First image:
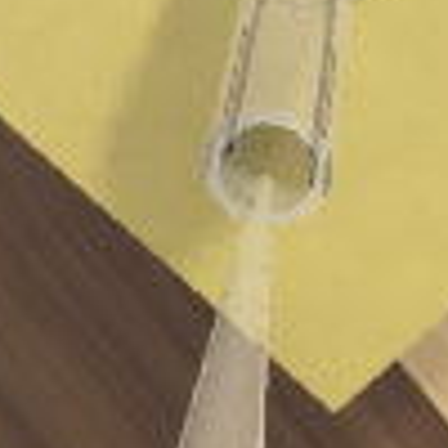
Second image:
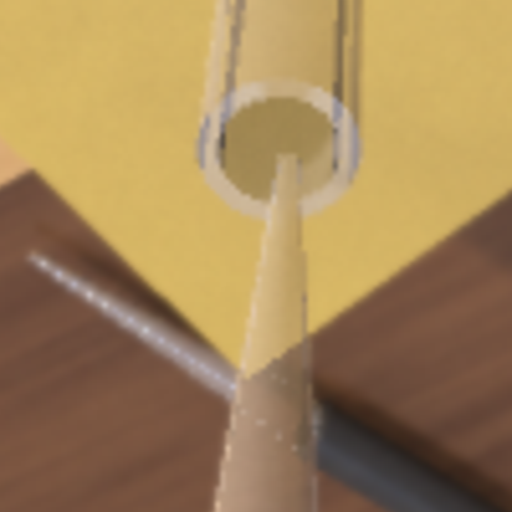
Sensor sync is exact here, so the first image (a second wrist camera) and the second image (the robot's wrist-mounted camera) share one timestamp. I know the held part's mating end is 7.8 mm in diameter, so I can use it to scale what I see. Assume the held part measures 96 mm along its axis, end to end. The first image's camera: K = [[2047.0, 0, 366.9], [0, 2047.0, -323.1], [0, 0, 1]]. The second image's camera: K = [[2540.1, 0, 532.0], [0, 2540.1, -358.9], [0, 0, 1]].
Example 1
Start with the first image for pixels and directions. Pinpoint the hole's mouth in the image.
(267, 168)
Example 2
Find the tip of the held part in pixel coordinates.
(265, 182)
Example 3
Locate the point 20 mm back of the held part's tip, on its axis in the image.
(246, 294)
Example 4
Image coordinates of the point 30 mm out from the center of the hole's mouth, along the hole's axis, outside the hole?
(238, 341)
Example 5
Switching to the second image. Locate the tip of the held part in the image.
(288, 162)
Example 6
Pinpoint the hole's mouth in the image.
(279, 150)
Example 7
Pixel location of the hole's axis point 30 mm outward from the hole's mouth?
(261, 390)
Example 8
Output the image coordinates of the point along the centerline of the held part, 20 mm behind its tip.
(278, 315)
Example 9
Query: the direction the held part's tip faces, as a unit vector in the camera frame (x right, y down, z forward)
[-0.06, -0.34, 0.94]
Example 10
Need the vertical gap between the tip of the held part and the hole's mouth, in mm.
1.4
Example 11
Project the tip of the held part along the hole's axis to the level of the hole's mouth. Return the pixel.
(288, 152)
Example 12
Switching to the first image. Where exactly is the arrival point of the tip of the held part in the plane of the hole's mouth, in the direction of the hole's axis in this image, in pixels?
(266, 175)
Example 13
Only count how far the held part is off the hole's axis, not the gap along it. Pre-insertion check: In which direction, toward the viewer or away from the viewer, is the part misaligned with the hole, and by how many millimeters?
Away from the viewer, 0.8 mm
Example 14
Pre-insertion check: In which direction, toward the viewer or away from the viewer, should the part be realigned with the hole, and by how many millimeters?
Toward the viewer, 0.8 mm
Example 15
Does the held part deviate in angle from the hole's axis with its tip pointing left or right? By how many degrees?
0°
